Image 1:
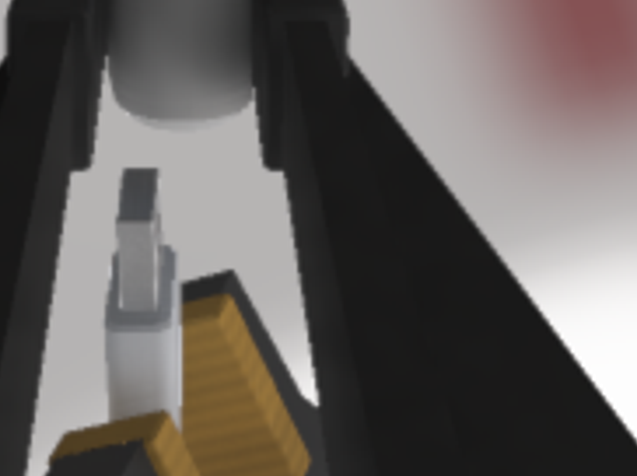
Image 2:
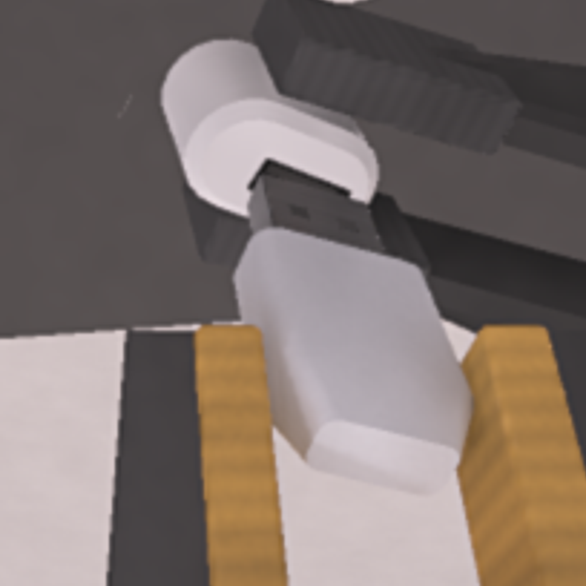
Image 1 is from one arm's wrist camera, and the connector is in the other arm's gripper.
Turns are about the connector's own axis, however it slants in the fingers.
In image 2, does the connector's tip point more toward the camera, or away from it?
away
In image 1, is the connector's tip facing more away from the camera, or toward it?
toward
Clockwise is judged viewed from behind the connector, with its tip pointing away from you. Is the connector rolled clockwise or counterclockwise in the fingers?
clockwise
